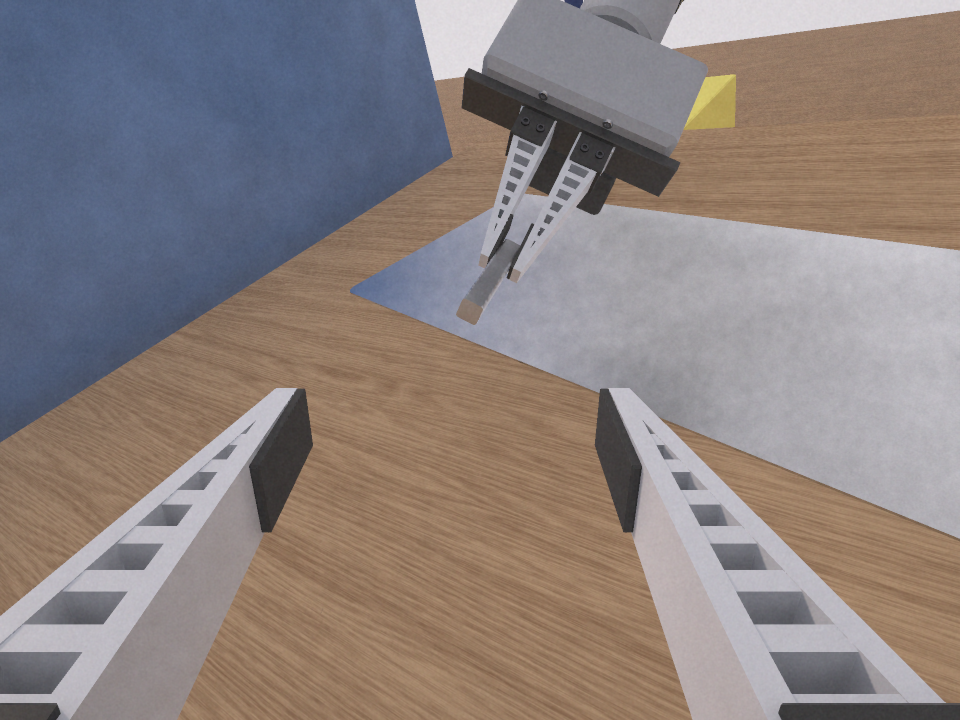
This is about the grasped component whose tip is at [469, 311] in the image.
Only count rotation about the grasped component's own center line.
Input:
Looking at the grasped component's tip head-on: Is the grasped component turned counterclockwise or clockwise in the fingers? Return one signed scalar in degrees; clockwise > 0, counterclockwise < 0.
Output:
2.9
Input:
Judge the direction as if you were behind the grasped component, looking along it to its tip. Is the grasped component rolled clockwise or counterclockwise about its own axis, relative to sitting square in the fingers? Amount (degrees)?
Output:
2.9 degrees counterclockwise
